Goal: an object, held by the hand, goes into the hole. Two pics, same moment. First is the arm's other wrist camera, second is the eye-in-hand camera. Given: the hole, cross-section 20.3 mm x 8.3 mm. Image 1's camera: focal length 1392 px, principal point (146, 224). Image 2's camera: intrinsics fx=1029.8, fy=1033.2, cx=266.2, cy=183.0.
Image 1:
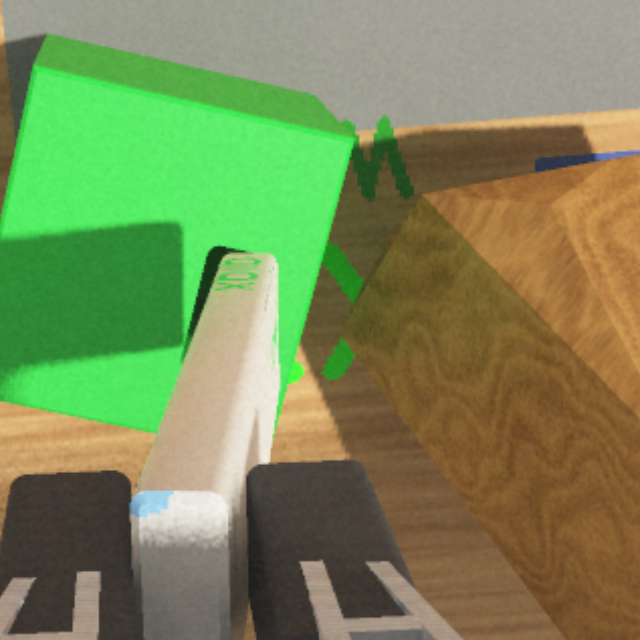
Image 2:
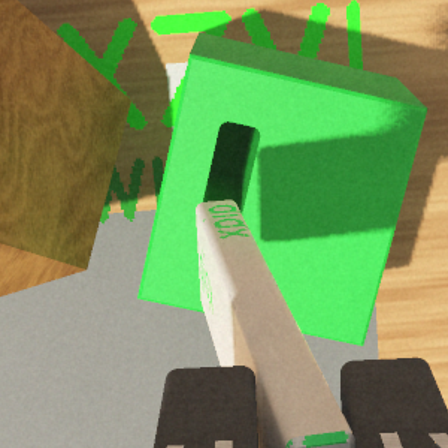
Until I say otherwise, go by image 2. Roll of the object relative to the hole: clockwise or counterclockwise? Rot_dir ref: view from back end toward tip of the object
Counterclockwise
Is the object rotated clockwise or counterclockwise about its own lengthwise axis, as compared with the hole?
Counterclockwise
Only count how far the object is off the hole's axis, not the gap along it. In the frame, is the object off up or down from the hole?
down
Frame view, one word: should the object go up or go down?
up
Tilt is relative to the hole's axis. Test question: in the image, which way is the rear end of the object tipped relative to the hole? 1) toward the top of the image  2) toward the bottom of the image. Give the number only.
2
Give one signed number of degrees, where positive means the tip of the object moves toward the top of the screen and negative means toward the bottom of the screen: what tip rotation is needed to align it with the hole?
-2
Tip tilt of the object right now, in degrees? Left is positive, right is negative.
+9°
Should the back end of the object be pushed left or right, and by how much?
Left, 9°
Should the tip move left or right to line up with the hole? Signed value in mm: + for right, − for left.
+2
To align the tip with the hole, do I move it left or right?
Right
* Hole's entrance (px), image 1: (220, 313)
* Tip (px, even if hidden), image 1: (250, 324)
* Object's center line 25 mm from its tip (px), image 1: (236, 385)
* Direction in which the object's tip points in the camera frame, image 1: [0.14, -0.20, 0.97]
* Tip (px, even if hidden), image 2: (218, 252)
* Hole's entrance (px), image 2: (230, 173)
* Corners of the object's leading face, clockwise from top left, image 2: (199, 205), (232, 202), (236, 298), (204, 301)
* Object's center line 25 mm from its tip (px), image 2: (240, 309)
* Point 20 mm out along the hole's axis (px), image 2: (228, 199)
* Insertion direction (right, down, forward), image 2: [-0.02, -0.24, 0.97]
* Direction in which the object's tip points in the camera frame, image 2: [-0.18, -0.28, 0.94]
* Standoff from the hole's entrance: 28 mm
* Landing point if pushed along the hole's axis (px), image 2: (221, 209)
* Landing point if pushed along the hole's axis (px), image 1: (233, 265)
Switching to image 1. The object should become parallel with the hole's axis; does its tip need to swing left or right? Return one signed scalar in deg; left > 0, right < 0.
+8
